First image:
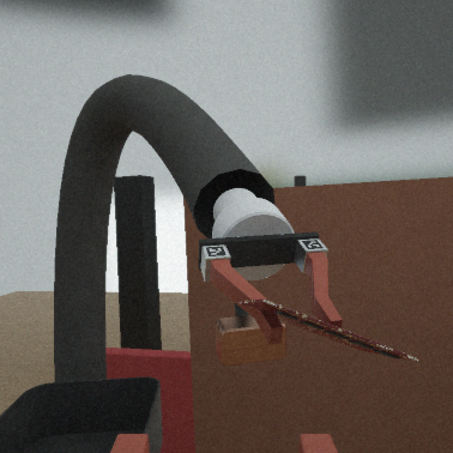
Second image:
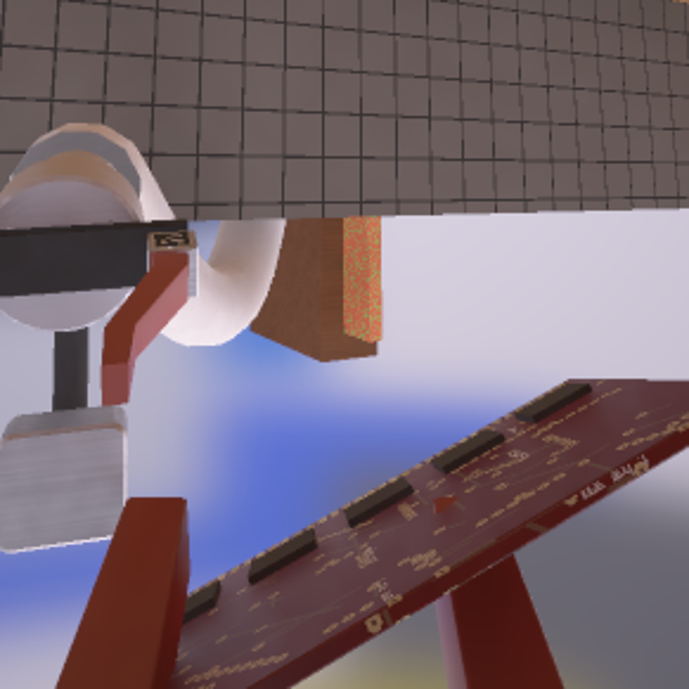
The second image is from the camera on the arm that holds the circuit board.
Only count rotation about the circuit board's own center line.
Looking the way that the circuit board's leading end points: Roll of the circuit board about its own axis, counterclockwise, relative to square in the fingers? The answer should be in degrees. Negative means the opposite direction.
25
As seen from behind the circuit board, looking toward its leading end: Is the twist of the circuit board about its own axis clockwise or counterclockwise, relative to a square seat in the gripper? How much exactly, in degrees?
25° counterclockwise
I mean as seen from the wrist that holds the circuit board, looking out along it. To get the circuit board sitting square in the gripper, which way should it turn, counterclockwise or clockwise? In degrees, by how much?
25° clockwise
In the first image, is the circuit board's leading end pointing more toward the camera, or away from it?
Toward
